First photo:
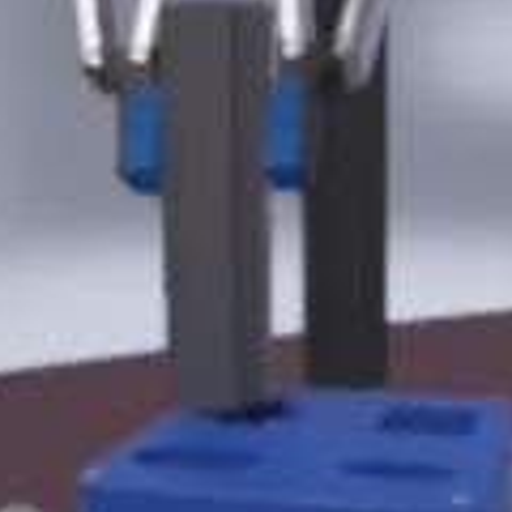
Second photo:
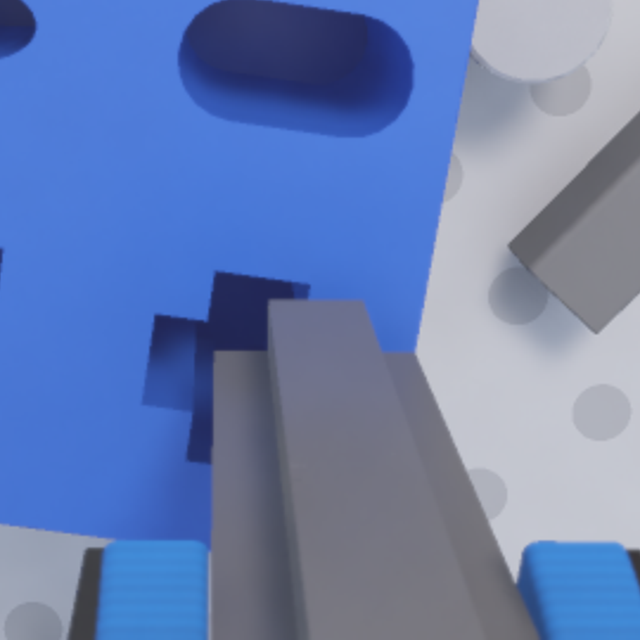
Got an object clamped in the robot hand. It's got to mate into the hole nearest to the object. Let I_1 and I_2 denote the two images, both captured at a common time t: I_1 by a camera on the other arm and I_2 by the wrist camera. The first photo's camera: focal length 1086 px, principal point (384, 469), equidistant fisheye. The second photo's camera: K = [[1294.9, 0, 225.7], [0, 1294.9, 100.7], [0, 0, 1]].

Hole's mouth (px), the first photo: (252, 411)
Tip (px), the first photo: (221, 400)
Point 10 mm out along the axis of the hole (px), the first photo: (251, 378)
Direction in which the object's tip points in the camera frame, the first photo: [-0.01, 0.95, 0.31]
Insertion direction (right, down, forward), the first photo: [0.00, 0.95, 0.31]
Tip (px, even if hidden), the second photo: (313, 393)
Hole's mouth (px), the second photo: (247, 373)
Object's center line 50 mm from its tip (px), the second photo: (344, 558)
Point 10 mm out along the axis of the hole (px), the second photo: (249, 398)
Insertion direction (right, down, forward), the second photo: [-0.01, -0.15, 0.99]
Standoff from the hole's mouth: 2.8 mm
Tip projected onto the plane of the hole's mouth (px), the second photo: (311, 386)
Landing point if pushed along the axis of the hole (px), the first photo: (221, 408)
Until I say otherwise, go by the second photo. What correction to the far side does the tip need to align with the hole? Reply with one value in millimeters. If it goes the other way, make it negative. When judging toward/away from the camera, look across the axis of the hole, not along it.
-3.5
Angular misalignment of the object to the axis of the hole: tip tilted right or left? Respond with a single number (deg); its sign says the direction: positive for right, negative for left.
0
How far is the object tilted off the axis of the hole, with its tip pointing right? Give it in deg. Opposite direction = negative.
0
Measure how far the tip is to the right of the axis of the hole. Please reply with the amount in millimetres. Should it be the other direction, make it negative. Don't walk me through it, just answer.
9.5
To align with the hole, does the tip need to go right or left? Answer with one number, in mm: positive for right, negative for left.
-9.5
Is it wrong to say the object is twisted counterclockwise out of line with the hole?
No
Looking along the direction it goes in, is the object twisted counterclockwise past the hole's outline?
Yes.
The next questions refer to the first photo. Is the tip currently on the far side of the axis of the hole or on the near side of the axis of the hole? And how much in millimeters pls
Far side, 3.9 mm
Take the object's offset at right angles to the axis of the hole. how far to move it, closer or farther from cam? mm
closer, 3.9 mm
